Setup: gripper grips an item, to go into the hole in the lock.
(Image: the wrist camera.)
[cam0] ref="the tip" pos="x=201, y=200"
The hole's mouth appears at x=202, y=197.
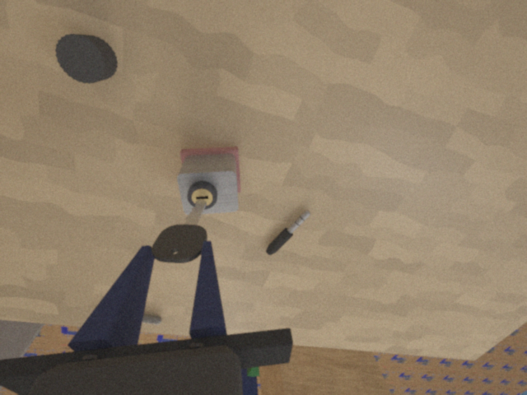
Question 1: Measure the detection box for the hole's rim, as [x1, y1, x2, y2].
[195, 195, 208, 199]
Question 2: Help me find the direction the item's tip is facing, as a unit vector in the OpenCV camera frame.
[0.08, -0.54, 0.84]
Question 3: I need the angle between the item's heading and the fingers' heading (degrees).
12
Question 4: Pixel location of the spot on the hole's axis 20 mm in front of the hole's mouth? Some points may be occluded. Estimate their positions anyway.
x=199, y=214
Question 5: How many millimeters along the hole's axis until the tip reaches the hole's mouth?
3.1 mm
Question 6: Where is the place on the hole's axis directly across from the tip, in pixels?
x=201, y=200
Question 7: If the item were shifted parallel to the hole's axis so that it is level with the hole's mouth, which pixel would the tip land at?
x=202, y=197
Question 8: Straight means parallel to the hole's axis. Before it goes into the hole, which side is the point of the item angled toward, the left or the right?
It's angled toward the right.
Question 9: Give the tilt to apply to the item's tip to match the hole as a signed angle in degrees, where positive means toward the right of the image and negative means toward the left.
-10°
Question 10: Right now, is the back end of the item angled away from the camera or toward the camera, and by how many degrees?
Away from the camera, 5 degrees
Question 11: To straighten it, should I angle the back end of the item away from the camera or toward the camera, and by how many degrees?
Toward the camera, 5 degrees
